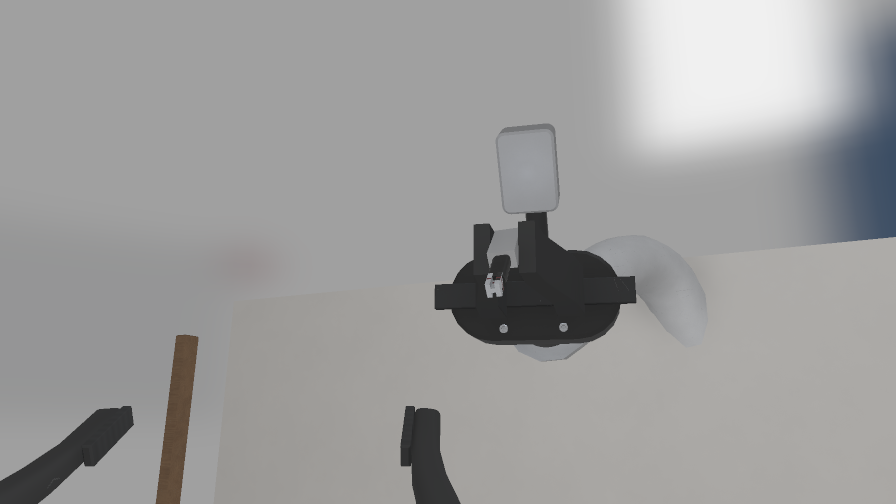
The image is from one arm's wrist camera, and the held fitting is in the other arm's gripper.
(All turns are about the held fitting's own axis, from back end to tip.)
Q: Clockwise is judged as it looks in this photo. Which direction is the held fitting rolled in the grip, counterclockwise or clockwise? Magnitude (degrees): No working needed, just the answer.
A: 5 deg counterclockwise
